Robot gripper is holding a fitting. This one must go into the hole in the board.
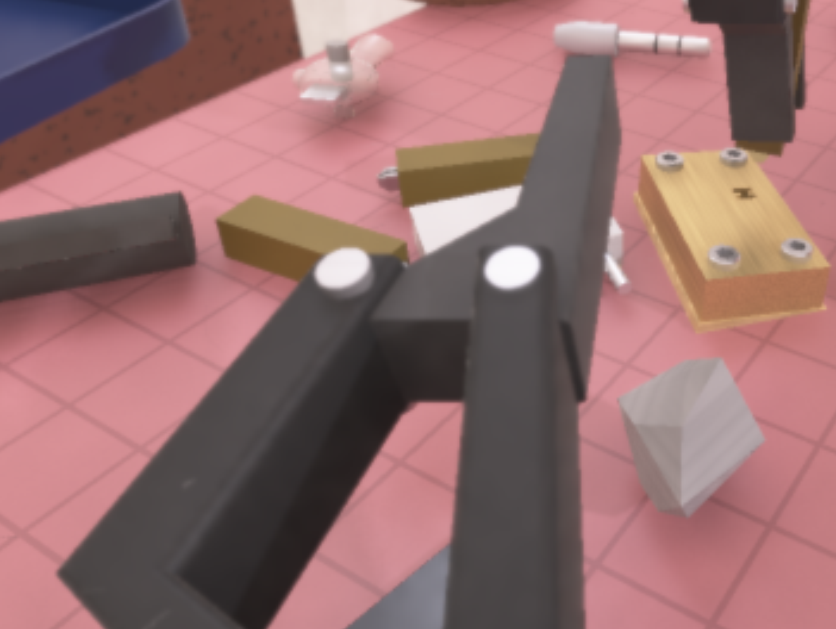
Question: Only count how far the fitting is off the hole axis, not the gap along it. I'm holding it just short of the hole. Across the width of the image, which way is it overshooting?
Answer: To the right.
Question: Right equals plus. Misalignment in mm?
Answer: 2.3 mm
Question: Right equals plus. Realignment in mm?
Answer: -2.3 mm
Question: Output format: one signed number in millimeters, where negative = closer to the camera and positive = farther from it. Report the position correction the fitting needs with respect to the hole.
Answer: 1.7
